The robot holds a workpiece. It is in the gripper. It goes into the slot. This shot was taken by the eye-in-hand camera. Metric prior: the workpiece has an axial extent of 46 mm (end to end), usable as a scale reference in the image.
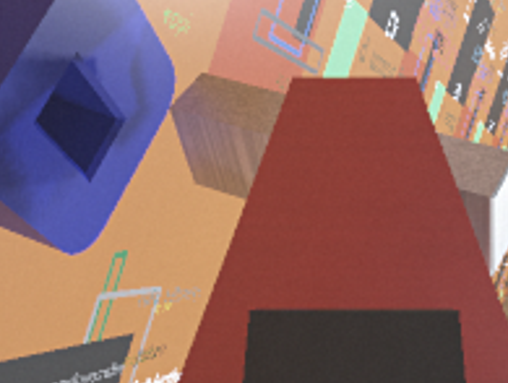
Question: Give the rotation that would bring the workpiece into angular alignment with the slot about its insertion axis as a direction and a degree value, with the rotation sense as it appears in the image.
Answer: anticlockwise 19 deg
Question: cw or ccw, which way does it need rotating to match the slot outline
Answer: ccw
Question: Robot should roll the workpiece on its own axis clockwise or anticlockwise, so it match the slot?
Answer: anticlockwise
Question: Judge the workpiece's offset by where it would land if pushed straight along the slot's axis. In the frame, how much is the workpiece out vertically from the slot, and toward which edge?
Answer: 3.9 mm, toward the top edge
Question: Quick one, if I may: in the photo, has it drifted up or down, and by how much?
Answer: Up, 3.9 mm
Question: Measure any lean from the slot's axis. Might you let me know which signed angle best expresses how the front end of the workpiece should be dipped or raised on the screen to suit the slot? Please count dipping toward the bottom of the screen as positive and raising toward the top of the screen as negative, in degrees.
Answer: -2°
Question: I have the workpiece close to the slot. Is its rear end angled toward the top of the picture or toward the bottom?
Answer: Top
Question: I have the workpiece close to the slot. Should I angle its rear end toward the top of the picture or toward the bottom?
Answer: Bottom
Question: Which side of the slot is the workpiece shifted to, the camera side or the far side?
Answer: The far side, 13.3 mm.
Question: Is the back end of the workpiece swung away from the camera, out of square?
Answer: No
